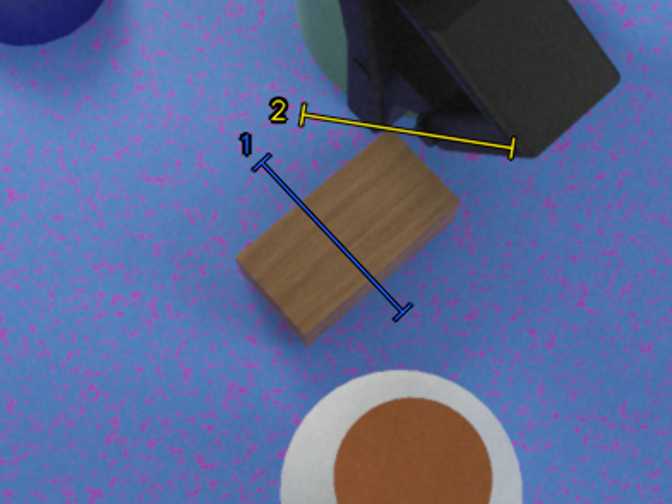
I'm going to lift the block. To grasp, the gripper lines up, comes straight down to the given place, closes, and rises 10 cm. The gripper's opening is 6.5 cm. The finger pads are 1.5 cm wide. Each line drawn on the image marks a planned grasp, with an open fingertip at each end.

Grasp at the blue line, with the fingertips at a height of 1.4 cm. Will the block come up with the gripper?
Yes
